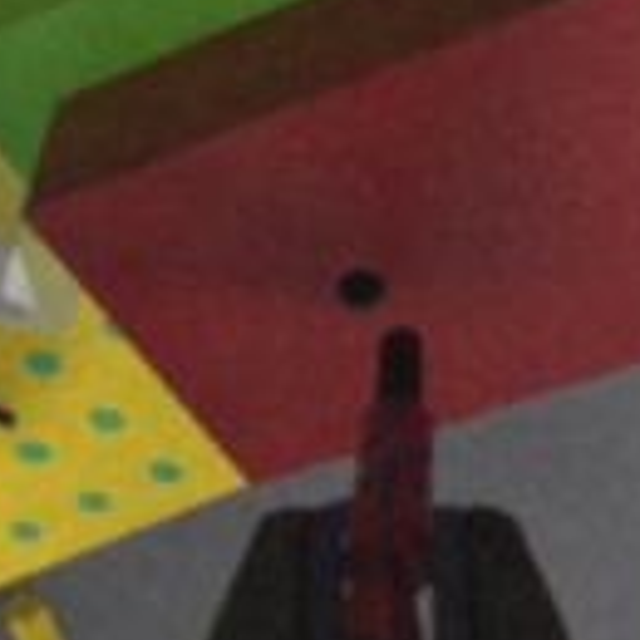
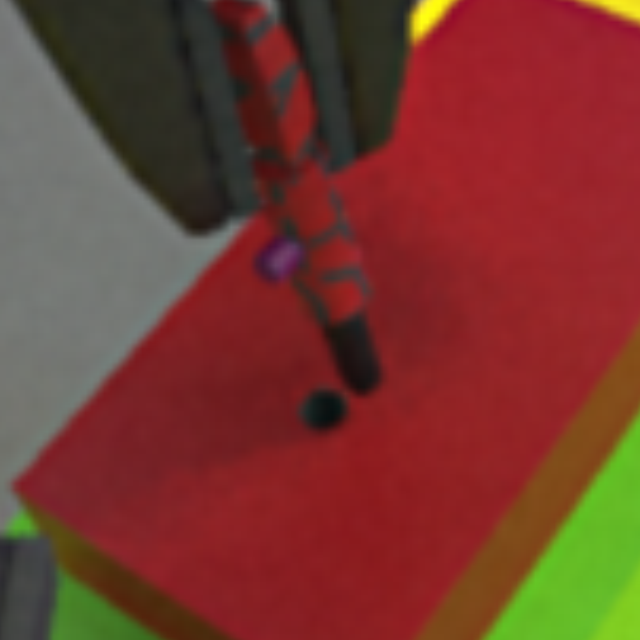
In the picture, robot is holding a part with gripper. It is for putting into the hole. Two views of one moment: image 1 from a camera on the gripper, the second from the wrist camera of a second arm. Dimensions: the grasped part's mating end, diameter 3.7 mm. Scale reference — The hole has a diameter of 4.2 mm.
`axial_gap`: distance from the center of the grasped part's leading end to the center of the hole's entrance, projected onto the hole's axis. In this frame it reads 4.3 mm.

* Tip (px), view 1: [401, 343]
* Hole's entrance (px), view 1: [361, 288]
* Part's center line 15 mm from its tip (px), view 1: [394, 469]
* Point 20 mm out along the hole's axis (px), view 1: [357, 477]
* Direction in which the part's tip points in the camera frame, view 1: [0.04, -0.55, 0.83]
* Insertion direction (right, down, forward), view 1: [-0.01, -0.66, 0.76]
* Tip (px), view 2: [363, 379]
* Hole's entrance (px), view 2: [323, 409]
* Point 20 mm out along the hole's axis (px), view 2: [286, 262]
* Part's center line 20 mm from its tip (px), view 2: [303, 208]
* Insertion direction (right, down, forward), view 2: [0.11, 0.63, 0.77]
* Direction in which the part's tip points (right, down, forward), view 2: [0.22, 0.68, 0.70]
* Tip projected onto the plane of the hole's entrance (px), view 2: [369, 407]
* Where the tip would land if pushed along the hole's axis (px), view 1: [401, 306]
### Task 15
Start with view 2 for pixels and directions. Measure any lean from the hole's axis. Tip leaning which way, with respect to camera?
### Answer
Toward the camera.
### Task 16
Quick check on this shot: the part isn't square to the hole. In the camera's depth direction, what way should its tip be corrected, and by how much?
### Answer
Away from the camera, 6°
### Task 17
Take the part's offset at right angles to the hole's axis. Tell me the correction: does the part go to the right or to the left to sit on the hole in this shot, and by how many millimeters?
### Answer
To the left, 3.8 millimeters
